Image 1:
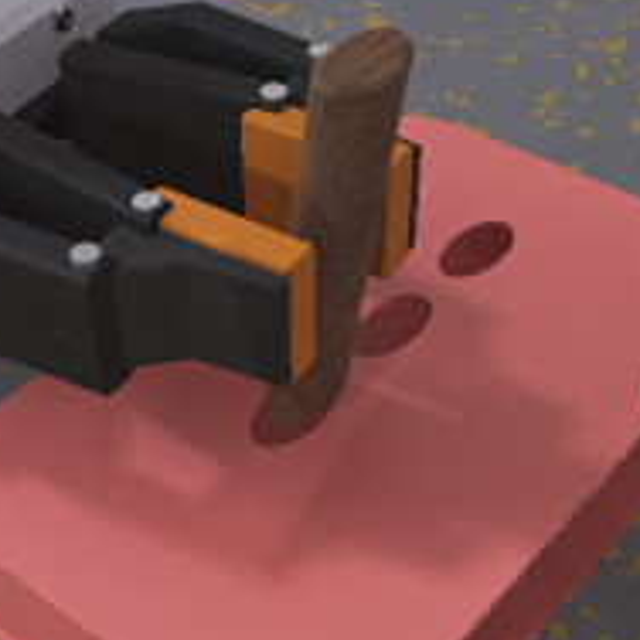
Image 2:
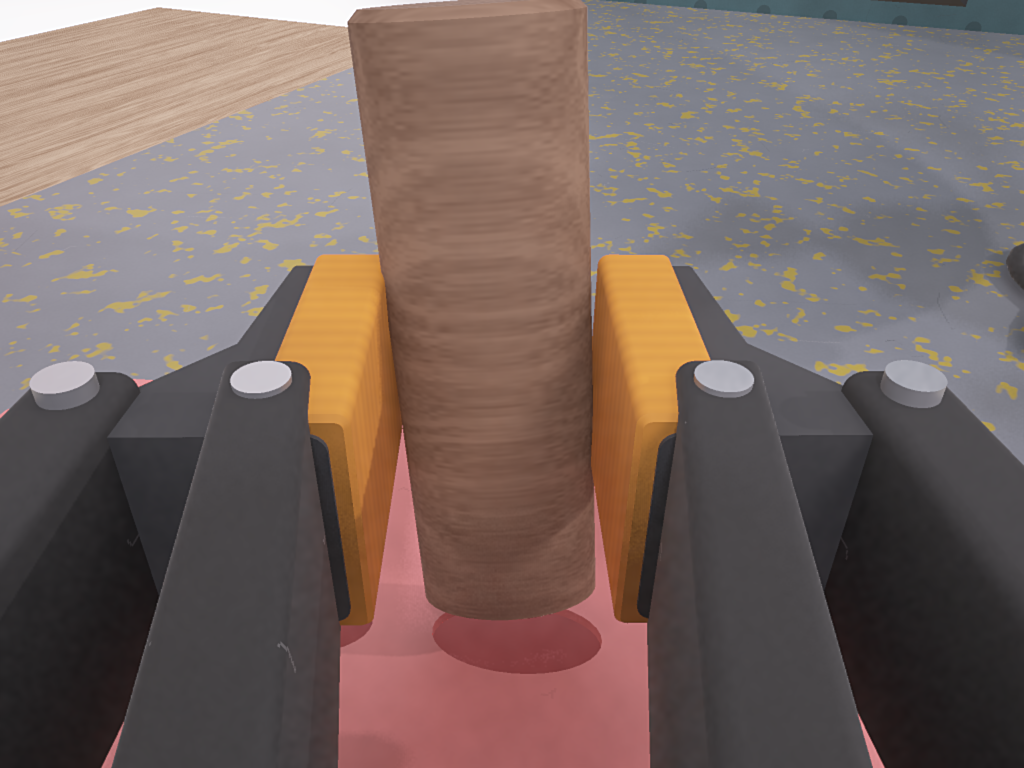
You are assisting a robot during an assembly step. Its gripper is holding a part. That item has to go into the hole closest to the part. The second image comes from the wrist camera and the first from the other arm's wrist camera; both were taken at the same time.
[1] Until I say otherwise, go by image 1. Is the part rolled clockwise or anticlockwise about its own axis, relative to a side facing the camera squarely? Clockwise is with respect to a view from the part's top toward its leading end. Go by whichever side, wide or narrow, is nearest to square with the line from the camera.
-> Clockwise
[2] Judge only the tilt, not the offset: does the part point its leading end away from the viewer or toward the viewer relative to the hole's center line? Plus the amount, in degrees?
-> 0°
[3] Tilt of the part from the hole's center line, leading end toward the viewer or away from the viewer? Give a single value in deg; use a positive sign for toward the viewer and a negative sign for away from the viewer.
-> 0
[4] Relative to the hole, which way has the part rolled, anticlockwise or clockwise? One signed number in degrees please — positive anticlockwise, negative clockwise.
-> 6
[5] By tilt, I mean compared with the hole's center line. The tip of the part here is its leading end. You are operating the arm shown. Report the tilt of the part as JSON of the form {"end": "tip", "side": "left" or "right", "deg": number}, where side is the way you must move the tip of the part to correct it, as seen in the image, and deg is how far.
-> {"end": "tip", "side": "right", "deg": 7}
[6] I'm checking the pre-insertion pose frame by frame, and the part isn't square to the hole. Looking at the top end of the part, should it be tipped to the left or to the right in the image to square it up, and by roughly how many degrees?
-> To the left, about 7°
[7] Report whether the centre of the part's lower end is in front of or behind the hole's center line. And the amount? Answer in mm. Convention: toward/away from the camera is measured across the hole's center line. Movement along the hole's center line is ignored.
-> In front, 0.6 mm
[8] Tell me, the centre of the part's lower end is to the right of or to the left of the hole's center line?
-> Right
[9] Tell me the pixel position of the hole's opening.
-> (294, 410)
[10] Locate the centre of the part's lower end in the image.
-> (306, 391)
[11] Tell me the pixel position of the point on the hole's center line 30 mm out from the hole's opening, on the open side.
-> (291, 284)
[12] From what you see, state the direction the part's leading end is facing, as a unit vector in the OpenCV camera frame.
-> [-0.07, 0.68, 0.73]
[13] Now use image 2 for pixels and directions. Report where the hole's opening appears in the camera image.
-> (516, 634)
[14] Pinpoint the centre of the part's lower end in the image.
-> (510, 593)
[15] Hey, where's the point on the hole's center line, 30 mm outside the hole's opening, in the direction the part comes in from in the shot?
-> (520, 449)
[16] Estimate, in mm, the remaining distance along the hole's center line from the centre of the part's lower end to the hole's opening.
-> 5.3 mm
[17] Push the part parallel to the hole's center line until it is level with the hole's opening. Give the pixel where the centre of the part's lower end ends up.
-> (510, 621)
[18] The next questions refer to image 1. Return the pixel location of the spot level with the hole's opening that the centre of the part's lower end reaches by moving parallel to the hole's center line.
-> (306, 412)
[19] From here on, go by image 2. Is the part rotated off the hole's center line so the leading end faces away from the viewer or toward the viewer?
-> Toward
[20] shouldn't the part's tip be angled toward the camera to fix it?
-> no
